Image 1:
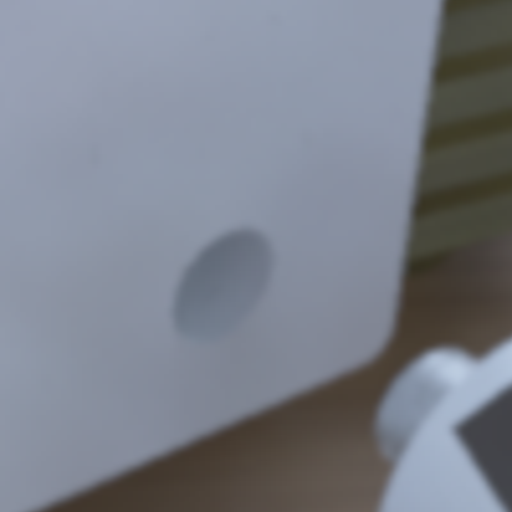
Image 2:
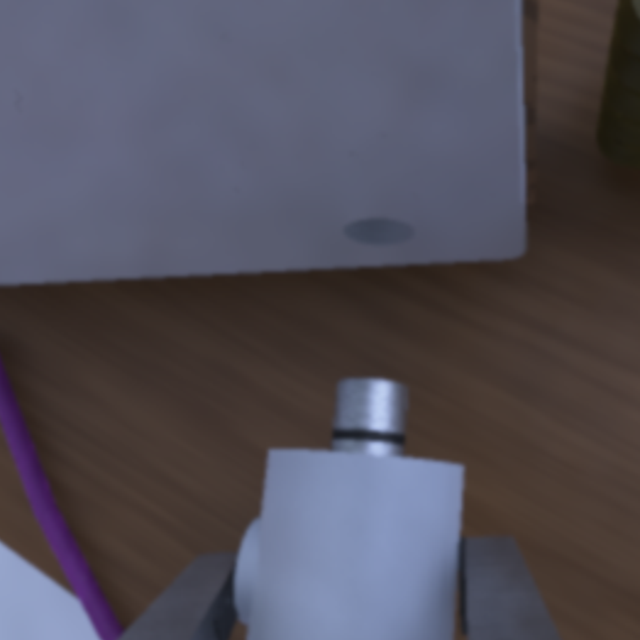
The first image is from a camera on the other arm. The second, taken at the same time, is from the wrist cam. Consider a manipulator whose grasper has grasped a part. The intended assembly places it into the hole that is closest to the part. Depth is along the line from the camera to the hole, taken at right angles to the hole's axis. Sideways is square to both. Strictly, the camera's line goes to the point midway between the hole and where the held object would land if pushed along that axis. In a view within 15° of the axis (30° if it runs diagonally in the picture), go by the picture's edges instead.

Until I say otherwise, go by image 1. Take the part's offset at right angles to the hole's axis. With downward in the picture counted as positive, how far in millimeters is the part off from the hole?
-2.1 mm
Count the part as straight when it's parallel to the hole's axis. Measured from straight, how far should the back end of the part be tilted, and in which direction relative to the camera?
4°, away from the camera
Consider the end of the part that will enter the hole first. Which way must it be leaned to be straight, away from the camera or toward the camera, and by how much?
Toward the camera, 4°
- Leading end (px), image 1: (424, 404)
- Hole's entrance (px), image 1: (223, 286)
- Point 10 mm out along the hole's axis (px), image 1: (298, 342)
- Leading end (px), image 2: (373, 384)
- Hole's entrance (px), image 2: (379, 232)
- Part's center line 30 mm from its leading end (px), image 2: (354, 595)
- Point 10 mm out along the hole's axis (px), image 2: (378, 292)
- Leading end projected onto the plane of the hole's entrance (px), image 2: (376, 226)
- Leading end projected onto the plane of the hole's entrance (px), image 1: (227, 259)
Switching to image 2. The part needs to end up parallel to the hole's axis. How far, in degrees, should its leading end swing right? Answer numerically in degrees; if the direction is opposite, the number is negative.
-4
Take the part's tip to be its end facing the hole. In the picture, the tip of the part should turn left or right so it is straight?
left
